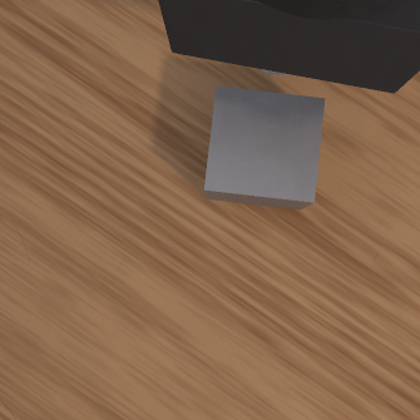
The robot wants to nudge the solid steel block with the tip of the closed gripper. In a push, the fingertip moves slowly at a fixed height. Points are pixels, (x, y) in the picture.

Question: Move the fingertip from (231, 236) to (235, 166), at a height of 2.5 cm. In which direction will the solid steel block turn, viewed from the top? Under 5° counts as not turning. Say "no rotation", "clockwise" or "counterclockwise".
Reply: clockwise
